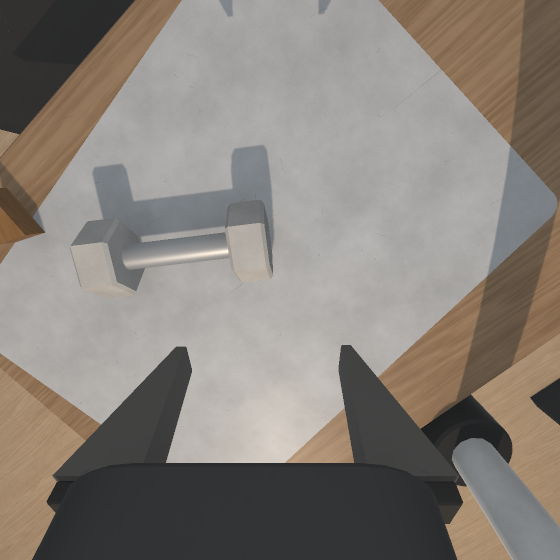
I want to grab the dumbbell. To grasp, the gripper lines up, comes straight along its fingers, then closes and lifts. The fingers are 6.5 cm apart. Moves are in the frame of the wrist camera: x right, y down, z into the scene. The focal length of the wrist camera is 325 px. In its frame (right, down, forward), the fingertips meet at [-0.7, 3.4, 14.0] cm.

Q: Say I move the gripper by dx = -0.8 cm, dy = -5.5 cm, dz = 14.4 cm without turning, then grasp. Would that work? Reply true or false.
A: false

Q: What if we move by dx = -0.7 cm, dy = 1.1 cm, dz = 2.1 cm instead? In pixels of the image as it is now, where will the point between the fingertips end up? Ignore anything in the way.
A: [252, 370]

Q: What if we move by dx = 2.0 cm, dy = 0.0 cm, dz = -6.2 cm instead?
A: [335, 419]

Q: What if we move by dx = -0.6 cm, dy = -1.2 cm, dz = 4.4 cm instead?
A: [257, 317]

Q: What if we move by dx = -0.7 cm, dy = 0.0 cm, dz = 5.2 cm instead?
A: [257, 336]
